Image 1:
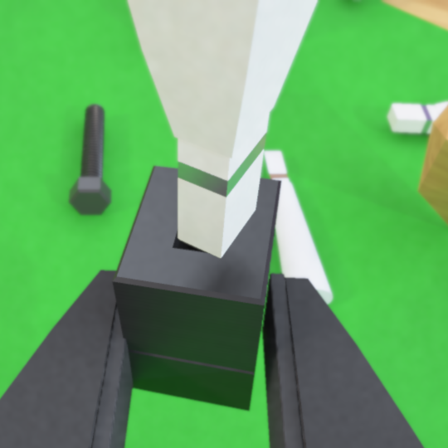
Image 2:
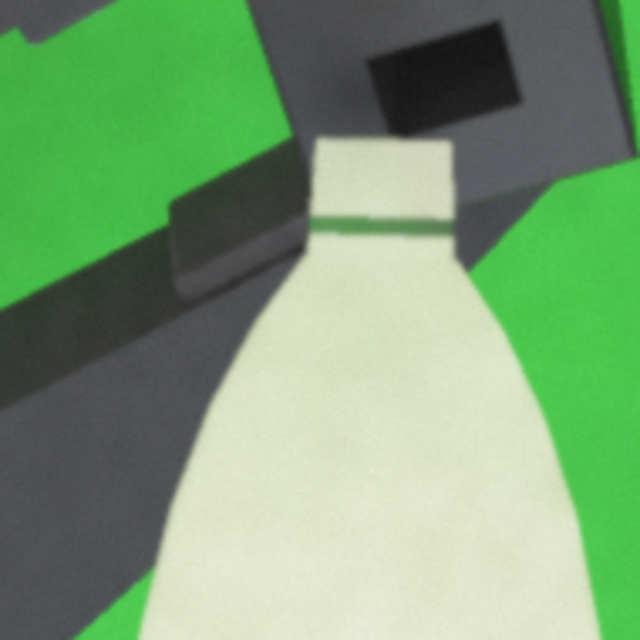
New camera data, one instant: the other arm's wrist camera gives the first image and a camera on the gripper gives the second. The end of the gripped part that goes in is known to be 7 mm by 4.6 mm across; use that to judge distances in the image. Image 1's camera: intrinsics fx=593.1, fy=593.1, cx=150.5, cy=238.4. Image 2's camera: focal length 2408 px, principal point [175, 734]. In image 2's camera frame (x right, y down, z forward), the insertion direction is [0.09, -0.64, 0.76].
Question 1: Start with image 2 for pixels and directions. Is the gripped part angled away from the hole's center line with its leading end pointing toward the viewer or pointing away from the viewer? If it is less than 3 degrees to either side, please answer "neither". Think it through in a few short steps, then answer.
If it were straight, the gripped part would be seen about 27° from end-on
It's seen about 29° from end-on
Its rear end leans 29 - 27 = 2° away from the viewer, so its leading end points toward the viewer
=> neither

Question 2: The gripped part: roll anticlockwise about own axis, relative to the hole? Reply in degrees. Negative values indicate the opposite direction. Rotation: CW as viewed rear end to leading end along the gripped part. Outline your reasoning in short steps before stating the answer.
Across its leading end, its midline runs from [316, 176] to [449, 179]
Matched to the hole, that would run from [319, 195] to [446, 159]
So it's rolled about 19° clockwise
=> -19

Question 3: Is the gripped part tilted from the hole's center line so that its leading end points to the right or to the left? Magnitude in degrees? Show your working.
Leading end at [382, 177]
30 mm back along its center line: [371, 517]
If it were straight, that would be at [366, 499]
The difference has a component of 5.9 px to the right
At about 23.25 px/mm, that's 5.9 / 23.25 = 0.3 mm
Its rear end leans asin(0.3 / 30) = 1° that way, so its leading end points to the left
=> 1 degree left

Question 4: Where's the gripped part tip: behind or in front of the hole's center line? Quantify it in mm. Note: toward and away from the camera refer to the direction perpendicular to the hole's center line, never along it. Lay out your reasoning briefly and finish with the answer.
Image 2: leading end at [382, 177], hole at [444, 81]
Image 1: leading end at [217, 226], hole at [202, 225]
Let g be the gap along the axis, d the offset away from image 2's camera, and s the offset to the right in image 2
s ≈ -3.1 mm
In image 2 it looks 4.8 mm out along the axis: 0.42 g + 0.91 d + 0.03 s = 4.8
In image 1 it looks -0.1 mm out along the axis: 0.67 g - 0.35 d + 0.65 s = -0.1
Solving: g = 4.6 mm, d = 3.3 mm
=> 3.3 mm behind
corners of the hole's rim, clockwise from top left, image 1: [186, 198], [231, 203], [219, 254], [172, 247]
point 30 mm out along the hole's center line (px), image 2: [442, 379]
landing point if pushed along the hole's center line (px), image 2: [384, 138]
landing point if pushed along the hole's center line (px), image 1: [216, 256]

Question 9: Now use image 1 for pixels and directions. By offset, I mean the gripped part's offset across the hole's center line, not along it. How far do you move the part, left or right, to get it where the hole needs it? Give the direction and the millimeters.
1.5 mm left

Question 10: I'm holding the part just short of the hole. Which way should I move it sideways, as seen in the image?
Left.

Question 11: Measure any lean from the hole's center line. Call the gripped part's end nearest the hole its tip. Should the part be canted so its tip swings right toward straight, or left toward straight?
Right

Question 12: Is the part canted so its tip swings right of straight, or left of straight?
Left
